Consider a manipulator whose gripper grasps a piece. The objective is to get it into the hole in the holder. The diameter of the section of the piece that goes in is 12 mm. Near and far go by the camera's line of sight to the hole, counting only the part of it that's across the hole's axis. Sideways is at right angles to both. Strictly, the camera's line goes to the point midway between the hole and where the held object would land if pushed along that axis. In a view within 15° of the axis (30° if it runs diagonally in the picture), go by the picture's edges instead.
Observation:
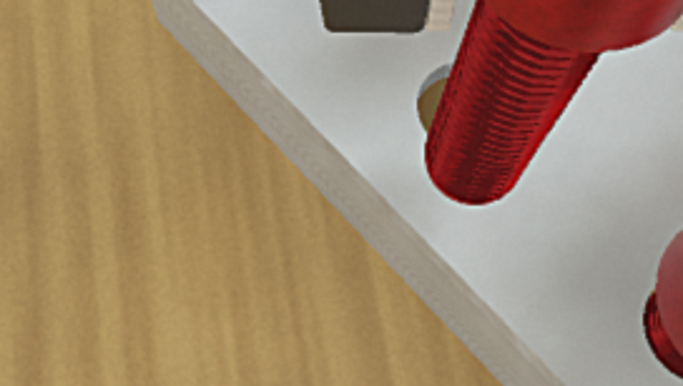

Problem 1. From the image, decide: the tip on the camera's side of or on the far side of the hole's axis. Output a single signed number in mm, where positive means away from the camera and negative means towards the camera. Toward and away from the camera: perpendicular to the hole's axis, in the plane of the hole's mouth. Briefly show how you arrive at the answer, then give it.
Tip at (471,160), hole at (466,106)
Gap along the axis ≈ 5.4 mm
Pushed straight in, it lands at (466,174)
Its miss has a component of 63.6 px towards the camera
Scale that way ≈ 7.37 px/mm
Offset = 63.6 / 7.37 = 8.6 mm
Final answer: -8.6
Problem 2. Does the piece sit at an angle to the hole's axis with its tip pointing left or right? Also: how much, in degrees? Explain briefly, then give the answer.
Tip at (471,160)
30 mm back along its center line: (522,57)
If it were straight, that would be at (510,57)
The difference has a component of 10.8 px right
At about 10.75 px/mm, that's 10.8 / 10.75 = 1.0 mm
Its back end leans asin(1.0 / 30) = 2° that way, so its tip points left
Final answer: Left, 2 deg
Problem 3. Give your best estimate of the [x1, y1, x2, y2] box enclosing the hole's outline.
[417, 61, 516, 153]
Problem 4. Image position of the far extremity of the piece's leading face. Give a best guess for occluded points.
(485,118)
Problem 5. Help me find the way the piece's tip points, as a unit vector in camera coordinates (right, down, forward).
[-0.04, 0.45, 0.89]
